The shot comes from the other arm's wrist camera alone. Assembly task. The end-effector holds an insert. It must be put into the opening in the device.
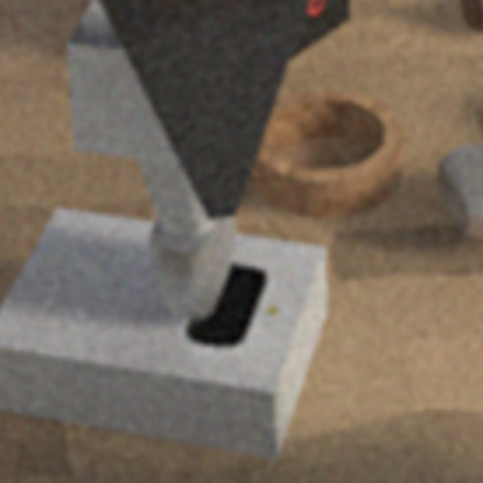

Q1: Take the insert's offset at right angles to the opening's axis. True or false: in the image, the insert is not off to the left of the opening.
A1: False
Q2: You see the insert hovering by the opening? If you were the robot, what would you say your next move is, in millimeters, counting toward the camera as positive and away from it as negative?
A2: +3.1 mm
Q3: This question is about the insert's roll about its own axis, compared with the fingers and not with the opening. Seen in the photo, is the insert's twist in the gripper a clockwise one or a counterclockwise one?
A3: It's a clockwise twist.
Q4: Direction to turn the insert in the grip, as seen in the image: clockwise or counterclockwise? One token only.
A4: counterclockwise
